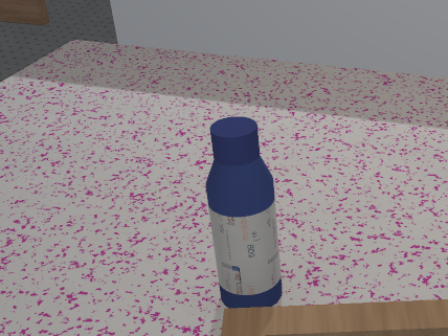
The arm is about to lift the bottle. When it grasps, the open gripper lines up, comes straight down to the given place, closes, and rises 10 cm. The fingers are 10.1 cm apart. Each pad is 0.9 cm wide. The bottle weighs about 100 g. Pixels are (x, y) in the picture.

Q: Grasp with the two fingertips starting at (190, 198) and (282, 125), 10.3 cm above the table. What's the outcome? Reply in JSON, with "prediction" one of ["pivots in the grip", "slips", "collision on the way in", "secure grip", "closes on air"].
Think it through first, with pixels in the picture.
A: Way in: clear.
The fingers overlap it by 2.2 cm from their tips.
Width at the pads: 2.7 cm
Once gripped, the pads press on it head-on.
Weight: about 100 g
Center of mass: (244, 225), 0.2 cm horizontally from the middle of where it's gripped
The pads can hold that.
Answer: {"prediction": "secure grip"}
